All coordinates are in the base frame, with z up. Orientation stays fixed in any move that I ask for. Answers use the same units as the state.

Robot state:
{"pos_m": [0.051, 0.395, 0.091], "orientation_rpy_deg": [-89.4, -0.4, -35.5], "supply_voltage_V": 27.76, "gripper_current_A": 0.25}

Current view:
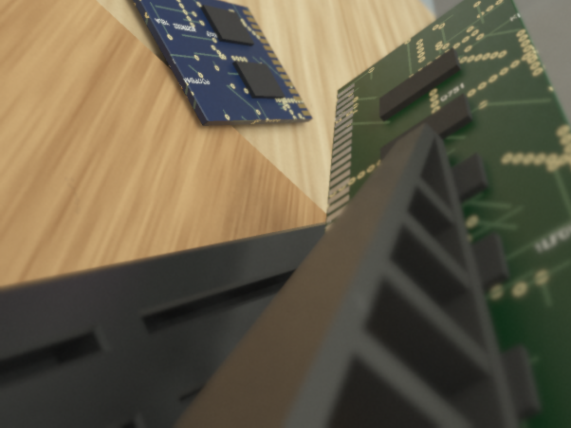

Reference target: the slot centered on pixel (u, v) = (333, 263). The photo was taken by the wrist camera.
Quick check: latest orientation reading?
[-89.4, -0.4, -35.5]

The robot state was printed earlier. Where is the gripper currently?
[0.051, 0.395, 0.091]

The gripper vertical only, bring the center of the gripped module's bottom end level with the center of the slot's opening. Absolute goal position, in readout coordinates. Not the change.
[0.051, 0.395, 0.082]
